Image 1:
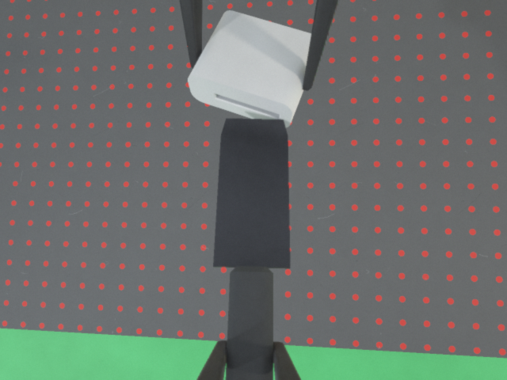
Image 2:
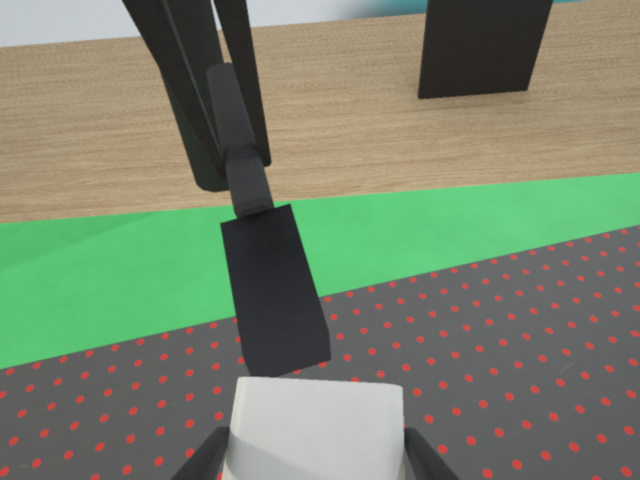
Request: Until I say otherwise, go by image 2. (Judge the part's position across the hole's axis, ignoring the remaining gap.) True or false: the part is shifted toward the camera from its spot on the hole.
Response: False
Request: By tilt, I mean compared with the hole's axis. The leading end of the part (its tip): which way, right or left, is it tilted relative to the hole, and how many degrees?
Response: Right, 19.1°
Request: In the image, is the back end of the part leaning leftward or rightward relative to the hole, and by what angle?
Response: Leftward, 19.1°
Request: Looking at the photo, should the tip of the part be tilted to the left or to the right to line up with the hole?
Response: To the left.
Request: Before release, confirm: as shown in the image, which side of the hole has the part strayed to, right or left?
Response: Left
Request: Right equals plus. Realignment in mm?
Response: 5 mm
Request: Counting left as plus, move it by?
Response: -5 mm
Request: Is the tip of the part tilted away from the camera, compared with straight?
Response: No
